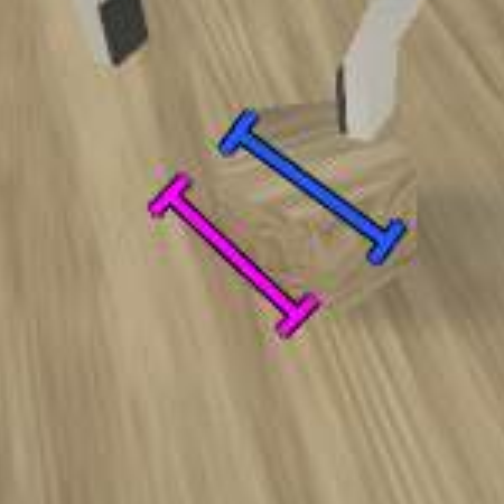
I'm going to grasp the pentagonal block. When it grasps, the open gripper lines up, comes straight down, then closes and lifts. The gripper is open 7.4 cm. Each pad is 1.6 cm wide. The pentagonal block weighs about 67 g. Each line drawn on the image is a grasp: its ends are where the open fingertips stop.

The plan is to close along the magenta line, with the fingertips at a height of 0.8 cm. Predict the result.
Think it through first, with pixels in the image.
Open fingertips: (169, 195) and (297, 315)
Way in: clear.
The fingers overlap it by 3.6 cm from their tips.
They only catch its edge, so the first finger pushes it aside.
Answer: A finger catches its edge, and pushes it aside.
